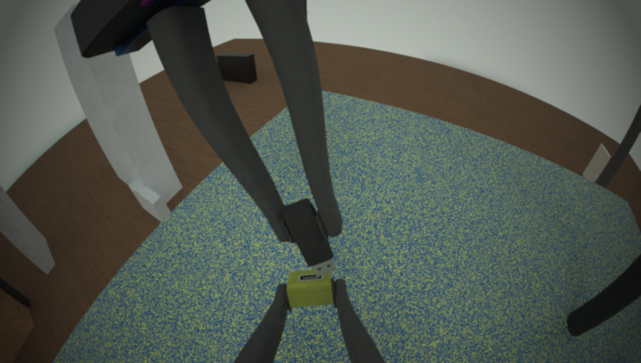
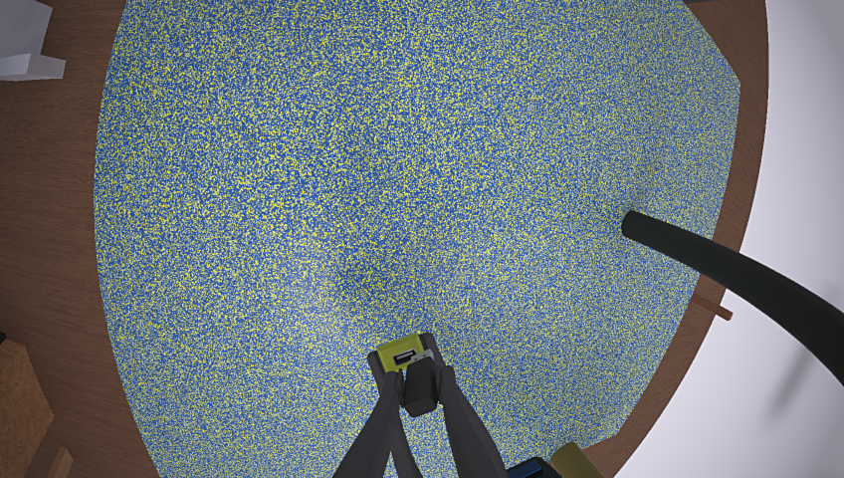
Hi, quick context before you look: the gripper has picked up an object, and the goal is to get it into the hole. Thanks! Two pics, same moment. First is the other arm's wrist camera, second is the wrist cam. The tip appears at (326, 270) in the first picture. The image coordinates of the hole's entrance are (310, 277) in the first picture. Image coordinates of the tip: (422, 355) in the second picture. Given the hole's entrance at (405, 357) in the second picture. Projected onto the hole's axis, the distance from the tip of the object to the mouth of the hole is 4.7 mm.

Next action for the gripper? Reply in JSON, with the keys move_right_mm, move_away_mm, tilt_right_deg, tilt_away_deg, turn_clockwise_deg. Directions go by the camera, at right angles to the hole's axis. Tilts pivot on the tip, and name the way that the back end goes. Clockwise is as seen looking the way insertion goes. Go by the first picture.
{"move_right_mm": -9.1, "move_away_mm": 2.4, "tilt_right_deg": 13, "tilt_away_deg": 17, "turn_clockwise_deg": 7}
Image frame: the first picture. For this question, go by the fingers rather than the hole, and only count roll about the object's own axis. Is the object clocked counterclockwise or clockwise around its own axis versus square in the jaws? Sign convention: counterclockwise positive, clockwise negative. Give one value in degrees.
20.1
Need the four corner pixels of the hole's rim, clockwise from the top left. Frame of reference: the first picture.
(300, 275), (321, 274), (321, 278), (299, 280)
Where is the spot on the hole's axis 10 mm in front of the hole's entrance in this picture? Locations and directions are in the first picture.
(308, 262)
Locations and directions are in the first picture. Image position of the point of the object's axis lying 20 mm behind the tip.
(315, 247)
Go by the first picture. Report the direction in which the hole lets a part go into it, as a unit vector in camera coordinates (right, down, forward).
[0.11, 0.97, 0.20]
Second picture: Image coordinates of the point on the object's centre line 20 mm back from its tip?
(421, 374)
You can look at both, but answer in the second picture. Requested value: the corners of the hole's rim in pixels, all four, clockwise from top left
(393, 356), (414, 349), (417, 357), (396, 365)
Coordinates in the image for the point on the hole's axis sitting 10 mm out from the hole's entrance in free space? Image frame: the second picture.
(405, 360)
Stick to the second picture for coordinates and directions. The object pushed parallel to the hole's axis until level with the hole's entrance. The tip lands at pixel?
(421, 354)
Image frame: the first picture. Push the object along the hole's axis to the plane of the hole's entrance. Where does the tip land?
(326, 277)
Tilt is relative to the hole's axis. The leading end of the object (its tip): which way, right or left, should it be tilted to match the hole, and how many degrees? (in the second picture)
Left, 4.6°
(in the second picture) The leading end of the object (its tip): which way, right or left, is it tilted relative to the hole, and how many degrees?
Right, 4.6°
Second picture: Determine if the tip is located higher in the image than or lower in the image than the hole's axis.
Higher
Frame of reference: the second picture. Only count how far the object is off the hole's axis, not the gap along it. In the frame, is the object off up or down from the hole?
up
